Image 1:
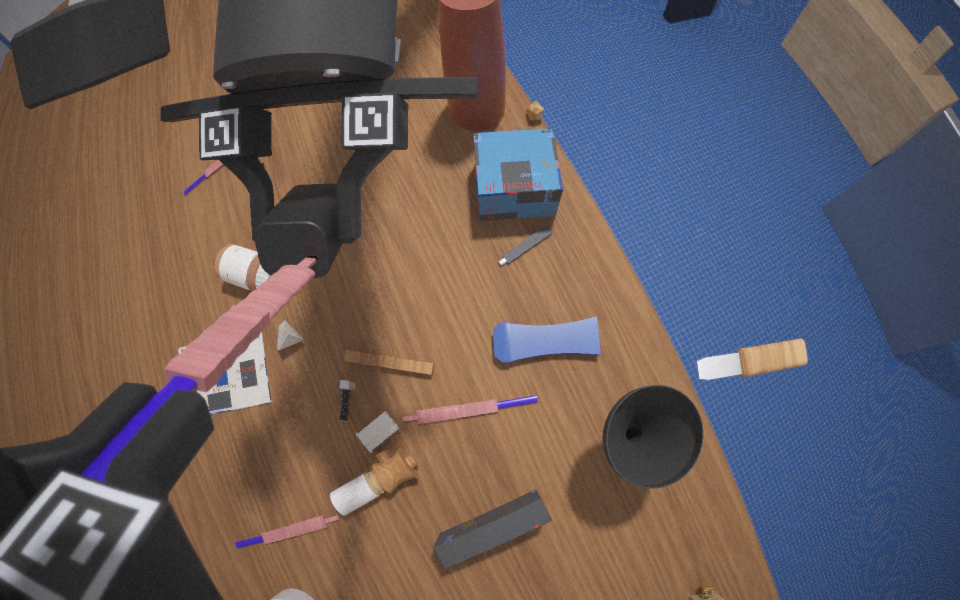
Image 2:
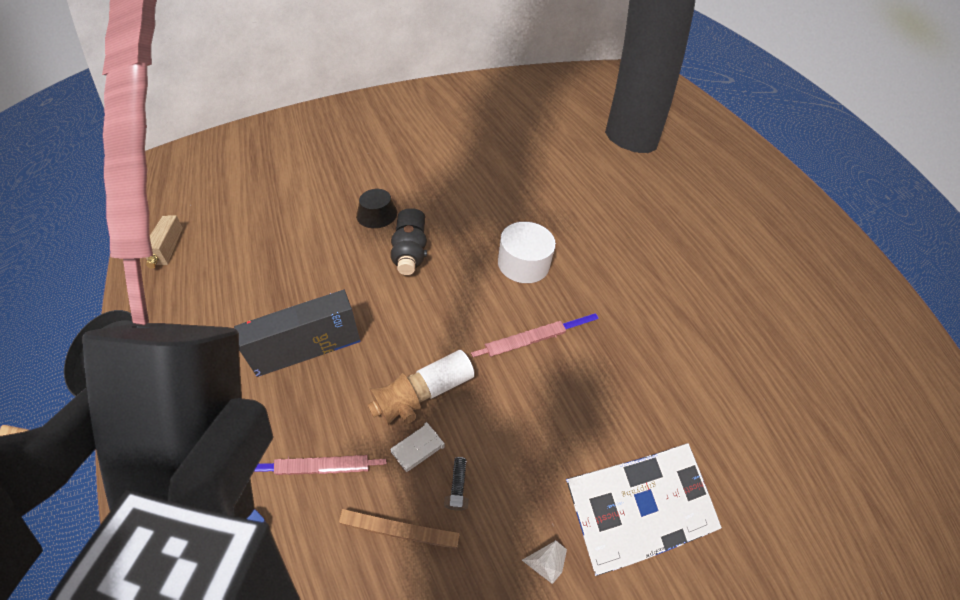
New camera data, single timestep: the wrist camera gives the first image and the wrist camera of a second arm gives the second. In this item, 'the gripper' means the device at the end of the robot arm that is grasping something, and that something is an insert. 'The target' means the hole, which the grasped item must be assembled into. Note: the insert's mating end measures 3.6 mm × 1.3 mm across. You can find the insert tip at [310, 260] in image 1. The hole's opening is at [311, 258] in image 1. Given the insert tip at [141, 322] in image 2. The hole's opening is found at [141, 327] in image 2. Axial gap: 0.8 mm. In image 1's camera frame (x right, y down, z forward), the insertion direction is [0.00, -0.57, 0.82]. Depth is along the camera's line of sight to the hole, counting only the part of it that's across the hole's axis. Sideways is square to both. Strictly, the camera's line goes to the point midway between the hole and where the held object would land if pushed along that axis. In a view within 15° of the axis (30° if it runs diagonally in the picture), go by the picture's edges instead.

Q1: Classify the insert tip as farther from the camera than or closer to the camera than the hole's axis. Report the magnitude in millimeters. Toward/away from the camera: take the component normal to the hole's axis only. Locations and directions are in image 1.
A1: 0 mm
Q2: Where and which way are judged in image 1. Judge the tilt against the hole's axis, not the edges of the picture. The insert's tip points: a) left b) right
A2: b
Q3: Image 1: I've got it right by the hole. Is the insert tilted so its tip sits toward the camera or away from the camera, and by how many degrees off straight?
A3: Tip away from the camera, 10°
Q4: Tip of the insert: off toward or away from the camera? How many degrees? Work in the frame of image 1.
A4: Away, 10°
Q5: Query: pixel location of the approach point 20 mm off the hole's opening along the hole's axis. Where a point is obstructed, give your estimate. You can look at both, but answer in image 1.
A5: [291, 293]
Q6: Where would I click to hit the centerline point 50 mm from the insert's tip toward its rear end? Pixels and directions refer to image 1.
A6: [239, 326]
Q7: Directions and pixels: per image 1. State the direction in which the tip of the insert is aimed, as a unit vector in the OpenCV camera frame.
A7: [0.00, -0.37, 0.93]
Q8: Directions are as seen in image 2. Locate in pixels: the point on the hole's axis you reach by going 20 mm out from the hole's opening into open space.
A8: [142, 212]
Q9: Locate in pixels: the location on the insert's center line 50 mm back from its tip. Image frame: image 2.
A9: [129, 33]
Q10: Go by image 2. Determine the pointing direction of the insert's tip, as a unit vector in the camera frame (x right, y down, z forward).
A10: [-0.03, 0.96, 0.28]
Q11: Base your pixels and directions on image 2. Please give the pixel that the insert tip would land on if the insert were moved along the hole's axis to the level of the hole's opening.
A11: [141, 327]
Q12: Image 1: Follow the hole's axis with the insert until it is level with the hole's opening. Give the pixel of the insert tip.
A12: [311, 258]
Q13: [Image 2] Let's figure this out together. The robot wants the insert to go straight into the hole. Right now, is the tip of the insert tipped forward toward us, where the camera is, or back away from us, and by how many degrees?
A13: Back away from us, 10 degrees.
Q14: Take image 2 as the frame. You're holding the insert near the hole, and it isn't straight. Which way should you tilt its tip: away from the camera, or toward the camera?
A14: toward
